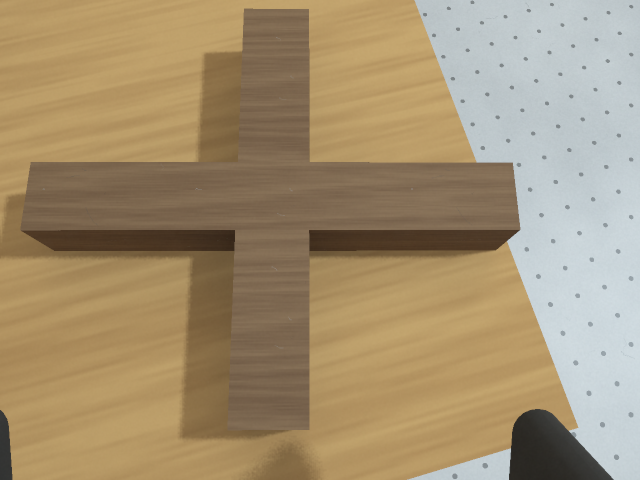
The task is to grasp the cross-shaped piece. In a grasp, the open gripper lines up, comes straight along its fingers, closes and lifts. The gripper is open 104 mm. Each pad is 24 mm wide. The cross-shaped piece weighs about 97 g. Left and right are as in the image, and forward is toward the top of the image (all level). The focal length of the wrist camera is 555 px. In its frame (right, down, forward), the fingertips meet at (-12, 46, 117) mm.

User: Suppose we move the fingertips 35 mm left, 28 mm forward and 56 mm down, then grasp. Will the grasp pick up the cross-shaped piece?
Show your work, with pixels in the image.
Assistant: Open fingertips: (7, 346) and (333, 350)
Their height above the table: 12 mm
Way in: clear.
The fingers overlap it by 20 mm from their tips.
Width at the pads: 29 mm
Once gripped, the pads press on it head-on.
Weight: about 97 g
Center of mass: (275, 208)
The pads can hold that.
Answer: Yes.
